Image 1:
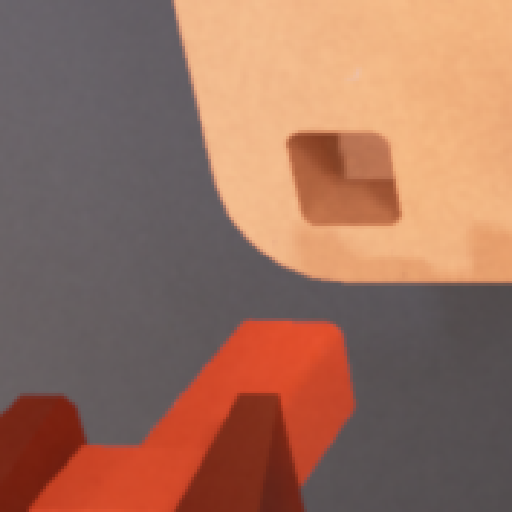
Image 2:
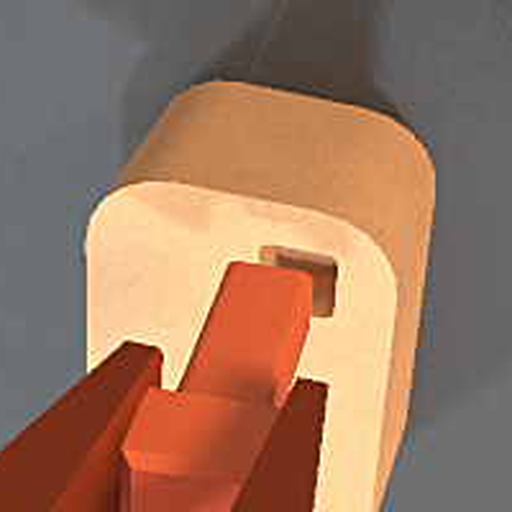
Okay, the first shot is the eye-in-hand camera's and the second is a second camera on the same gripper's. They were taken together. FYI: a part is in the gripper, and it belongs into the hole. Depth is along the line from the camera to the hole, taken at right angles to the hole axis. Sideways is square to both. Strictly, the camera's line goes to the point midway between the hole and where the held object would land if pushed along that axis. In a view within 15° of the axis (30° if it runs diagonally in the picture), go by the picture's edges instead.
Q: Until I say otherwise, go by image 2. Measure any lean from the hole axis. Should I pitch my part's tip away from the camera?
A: Yes.

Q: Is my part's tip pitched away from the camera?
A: No.

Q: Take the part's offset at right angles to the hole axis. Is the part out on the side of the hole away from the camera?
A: No

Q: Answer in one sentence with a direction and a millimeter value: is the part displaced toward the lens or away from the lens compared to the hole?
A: It is displaced 7.9 mm toward the lens.

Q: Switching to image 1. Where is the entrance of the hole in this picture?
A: (344, 179)

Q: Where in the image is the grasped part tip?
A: (298, 367)

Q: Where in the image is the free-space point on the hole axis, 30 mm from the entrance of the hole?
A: (213, 380)

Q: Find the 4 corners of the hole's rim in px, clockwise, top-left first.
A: (283, 132), (387, 132), (404, 225), (303, 225)

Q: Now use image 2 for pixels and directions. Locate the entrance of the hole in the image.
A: (297, 281)

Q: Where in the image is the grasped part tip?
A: (269, 298)

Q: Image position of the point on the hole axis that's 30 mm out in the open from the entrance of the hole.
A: (213, 464)

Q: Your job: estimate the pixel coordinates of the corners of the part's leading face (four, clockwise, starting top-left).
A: (227, 257), (314, 272), (308, 337), (224, 323)

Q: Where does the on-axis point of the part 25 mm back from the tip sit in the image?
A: (203, 478)

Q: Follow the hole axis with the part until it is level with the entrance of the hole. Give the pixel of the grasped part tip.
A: (307, 217)

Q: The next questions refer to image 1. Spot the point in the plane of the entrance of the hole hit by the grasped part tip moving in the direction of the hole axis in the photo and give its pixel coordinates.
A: (355, 271)

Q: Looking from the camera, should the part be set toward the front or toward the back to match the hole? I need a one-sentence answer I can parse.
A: It should be set toward the front.
